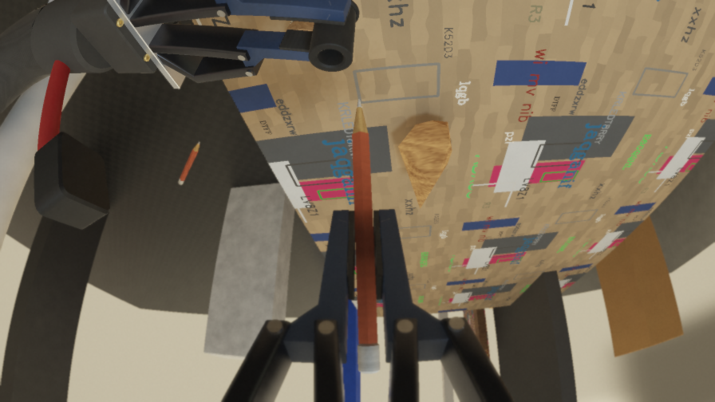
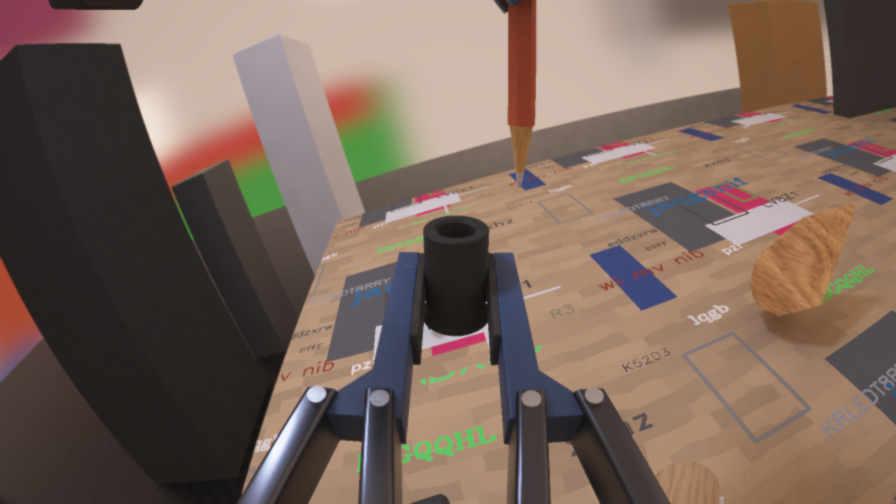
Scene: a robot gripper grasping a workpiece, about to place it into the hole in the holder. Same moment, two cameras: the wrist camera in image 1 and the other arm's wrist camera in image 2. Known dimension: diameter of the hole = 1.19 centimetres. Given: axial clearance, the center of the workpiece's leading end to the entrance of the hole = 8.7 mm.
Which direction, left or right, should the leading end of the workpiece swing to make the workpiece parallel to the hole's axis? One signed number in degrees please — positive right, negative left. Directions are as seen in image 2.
-1

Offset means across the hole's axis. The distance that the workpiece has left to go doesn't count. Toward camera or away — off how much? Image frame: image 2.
14.5 mm away from the camera.

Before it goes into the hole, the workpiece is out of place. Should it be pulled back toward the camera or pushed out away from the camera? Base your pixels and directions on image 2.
Pulled back

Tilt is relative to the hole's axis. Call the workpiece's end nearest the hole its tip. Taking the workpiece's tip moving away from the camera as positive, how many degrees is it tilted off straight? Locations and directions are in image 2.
-5°

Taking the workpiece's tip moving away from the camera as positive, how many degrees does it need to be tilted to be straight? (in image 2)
5°

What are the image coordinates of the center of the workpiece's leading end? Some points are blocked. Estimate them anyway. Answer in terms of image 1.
(358, 99)

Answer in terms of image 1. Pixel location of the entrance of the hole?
(330, 58)

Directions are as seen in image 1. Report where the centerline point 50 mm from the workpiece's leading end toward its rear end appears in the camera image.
(362, 197)

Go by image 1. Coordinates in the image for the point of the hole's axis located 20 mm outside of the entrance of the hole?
(326, 94)

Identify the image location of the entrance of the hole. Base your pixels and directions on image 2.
(456, 228)

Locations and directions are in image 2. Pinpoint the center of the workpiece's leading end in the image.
(519, 187)

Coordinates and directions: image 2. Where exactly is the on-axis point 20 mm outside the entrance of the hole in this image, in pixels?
(456, 164)

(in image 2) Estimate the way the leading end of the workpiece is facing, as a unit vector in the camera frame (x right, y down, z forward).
[0.01, 0.92, 0.40]

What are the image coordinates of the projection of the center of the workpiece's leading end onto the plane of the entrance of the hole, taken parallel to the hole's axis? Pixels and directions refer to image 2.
(517, 211)

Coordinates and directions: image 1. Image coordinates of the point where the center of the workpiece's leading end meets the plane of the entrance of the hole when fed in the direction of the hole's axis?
(359, 85)

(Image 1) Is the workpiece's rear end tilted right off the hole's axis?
Yes

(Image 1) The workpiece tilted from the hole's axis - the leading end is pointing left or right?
Left
